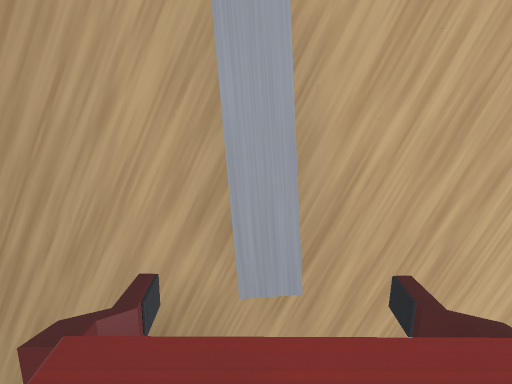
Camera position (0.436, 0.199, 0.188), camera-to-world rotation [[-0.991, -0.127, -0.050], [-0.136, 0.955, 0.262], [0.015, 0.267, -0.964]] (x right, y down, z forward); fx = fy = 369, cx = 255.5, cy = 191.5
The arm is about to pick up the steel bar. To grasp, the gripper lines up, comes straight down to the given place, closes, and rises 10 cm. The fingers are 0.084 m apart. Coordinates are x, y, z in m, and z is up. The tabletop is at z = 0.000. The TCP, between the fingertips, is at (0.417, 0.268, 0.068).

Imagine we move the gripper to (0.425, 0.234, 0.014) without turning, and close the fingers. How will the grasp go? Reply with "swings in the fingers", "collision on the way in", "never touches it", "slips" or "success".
success

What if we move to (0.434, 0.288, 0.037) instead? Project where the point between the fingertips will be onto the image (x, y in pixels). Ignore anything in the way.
(228, 289)

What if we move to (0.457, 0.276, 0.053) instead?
(172, 278)
